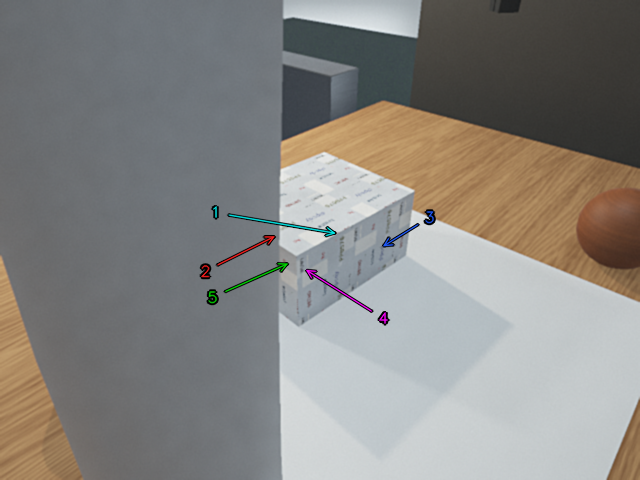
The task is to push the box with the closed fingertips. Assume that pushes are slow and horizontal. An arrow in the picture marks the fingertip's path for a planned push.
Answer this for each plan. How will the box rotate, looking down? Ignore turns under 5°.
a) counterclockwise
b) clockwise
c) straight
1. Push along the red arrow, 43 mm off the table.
c
